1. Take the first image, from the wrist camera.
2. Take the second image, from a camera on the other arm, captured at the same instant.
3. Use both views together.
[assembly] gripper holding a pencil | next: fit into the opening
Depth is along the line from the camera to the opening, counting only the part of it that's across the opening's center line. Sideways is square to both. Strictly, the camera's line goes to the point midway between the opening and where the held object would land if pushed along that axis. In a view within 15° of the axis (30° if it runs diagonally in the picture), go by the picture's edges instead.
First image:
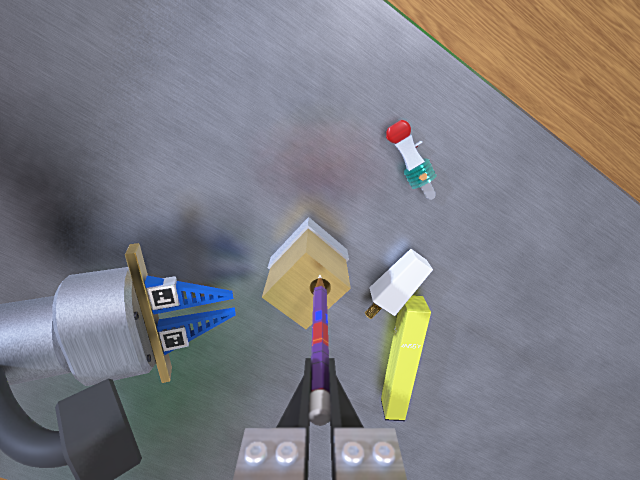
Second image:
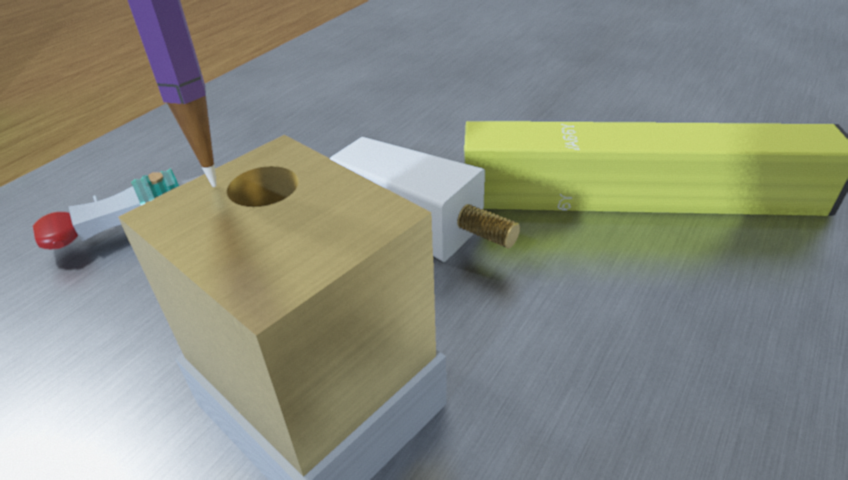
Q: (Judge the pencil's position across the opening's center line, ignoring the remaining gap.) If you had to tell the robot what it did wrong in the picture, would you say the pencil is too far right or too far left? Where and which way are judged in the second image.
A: I'd say it's too far left.
